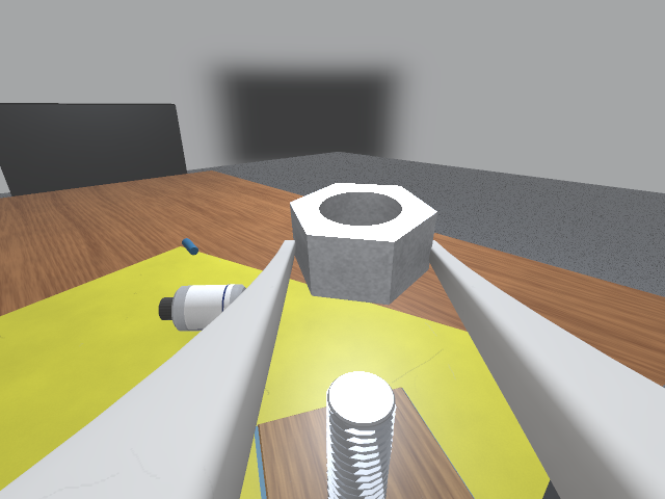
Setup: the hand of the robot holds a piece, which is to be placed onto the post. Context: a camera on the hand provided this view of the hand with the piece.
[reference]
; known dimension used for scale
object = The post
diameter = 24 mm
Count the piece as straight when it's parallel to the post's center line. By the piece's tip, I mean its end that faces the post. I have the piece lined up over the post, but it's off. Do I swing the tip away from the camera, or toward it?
Toward the camera.
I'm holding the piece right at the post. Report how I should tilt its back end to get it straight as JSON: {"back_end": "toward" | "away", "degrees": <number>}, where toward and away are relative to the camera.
{"back_end": "away", "degrees": 8}
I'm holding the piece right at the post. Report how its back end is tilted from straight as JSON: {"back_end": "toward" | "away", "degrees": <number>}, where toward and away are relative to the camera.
{"back_end": "toward", "degrees": 8}
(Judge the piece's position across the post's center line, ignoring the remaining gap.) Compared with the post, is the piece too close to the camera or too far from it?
Too far
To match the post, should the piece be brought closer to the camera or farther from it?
Closer
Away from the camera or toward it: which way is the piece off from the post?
away
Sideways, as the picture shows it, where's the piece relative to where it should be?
Too far left
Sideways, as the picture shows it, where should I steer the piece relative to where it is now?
Further right
